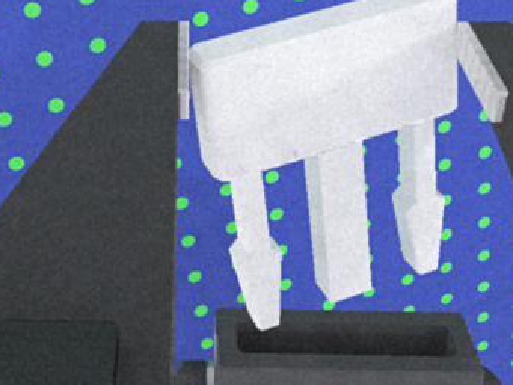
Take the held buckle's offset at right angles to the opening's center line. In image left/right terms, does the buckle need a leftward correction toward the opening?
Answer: No

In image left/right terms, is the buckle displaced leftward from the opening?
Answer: Yes

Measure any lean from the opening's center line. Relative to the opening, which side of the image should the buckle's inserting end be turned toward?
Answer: Left

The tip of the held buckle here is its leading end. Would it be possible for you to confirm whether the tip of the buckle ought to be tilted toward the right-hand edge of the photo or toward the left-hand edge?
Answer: It ought to be tilted toward the left-hand edge.

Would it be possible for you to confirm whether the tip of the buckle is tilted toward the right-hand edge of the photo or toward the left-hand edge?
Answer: It is tilted toward the right-hand edge.

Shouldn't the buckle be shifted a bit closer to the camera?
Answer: No

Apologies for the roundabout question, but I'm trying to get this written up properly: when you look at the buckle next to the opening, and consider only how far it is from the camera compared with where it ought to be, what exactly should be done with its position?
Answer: Move it farther from the camera

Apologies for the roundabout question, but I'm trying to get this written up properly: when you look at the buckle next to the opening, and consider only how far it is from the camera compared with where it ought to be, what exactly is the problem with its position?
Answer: It's too close to the camera

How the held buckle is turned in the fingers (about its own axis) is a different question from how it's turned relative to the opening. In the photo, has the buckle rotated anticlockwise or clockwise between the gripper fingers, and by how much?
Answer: It has rotated 18.7° anticlockwise between the fingers.

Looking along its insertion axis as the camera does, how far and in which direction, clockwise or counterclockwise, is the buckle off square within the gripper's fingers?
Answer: It's 18.7° counterclockwise off square in the fingers.

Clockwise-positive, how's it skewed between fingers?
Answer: -18.7°

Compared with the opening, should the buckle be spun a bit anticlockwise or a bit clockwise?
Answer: clockwise

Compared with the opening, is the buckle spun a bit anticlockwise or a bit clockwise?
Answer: anticlockwise

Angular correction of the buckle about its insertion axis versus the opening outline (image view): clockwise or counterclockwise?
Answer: clockwise
